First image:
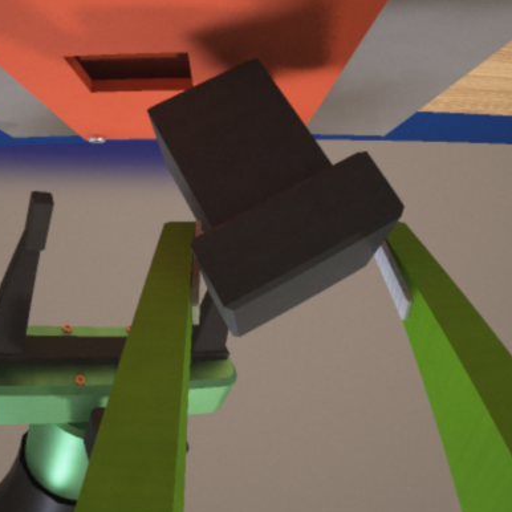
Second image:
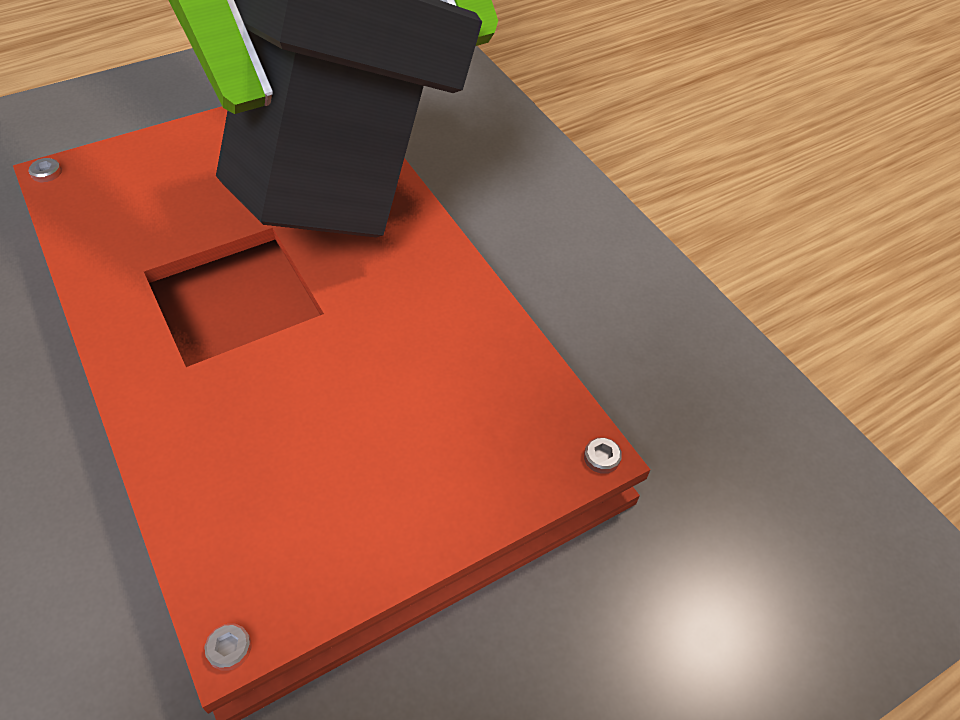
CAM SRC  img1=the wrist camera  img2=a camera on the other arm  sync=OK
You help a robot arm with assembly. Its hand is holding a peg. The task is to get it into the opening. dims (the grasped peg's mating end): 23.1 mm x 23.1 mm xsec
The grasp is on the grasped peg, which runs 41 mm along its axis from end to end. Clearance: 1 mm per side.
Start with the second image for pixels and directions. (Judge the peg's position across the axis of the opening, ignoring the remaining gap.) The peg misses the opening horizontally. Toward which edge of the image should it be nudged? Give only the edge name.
left

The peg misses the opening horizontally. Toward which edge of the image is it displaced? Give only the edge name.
right

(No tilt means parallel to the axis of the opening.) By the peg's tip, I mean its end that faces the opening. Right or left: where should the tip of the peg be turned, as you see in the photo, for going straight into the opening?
right

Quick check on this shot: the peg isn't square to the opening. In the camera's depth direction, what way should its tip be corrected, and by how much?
Away from the camera, 23°

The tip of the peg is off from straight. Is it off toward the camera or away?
toward

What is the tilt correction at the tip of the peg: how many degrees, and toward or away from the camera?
23° away from the camera

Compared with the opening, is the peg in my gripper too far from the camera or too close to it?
It's too far from the camera.
